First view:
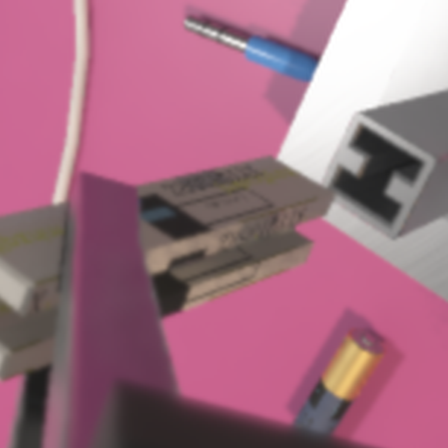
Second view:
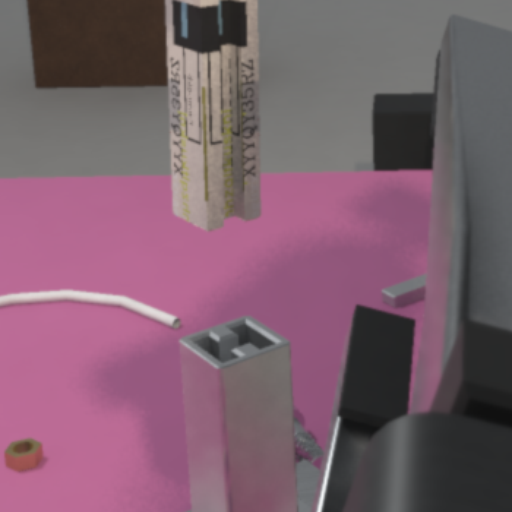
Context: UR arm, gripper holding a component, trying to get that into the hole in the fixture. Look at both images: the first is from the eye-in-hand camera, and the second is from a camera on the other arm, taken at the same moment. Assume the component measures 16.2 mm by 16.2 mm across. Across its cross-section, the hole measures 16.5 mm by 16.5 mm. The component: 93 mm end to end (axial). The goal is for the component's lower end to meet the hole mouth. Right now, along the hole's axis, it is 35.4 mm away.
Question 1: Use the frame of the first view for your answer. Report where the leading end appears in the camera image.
(289, 208)

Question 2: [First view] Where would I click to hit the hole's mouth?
(375, 175)

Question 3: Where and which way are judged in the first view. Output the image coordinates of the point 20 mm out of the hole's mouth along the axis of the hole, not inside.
(334, 189)

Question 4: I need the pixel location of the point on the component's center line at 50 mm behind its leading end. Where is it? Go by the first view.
(149, 251)

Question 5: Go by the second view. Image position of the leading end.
(217, 217)

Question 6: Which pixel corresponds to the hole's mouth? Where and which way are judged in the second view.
(234, 340)

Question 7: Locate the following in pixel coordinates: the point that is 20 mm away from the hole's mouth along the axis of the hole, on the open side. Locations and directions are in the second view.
(230, 271)

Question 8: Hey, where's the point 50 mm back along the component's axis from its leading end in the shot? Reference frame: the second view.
(212, 29)

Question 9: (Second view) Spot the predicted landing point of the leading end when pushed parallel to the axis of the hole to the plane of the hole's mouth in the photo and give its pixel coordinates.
(224, 341)

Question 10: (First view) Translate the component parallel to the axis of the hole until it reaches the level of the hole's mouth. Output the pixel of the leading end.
(366, 181)

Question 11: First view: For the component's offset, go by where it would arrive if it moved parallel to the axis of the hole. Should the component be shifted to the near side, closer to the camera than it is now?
Yes

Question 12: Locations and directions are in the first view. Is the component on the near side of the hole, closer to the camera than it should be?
No

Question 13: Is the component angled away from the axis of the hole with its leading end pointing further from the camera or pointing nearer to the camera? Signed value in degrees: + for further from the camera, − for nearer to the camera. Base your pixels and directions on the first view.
+2

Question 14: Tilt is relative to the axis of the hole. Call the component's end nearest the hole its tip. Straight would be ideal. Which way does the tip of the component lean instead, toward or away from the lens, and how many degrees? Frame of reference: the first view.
Away from the lens, 2°

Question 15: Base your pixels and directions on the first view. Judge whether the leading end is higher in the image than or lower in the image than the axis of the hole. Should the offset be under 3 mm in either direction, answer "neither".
neither

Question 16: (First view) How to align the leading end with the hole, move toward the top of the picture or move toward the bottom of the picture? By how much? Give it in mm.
Up, 0.5 mm

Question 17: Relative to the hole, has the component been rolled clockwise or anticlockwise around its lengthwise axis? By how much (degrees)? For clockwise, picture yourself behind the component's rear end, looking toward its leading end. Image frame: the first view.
Anticlockwise, 3°
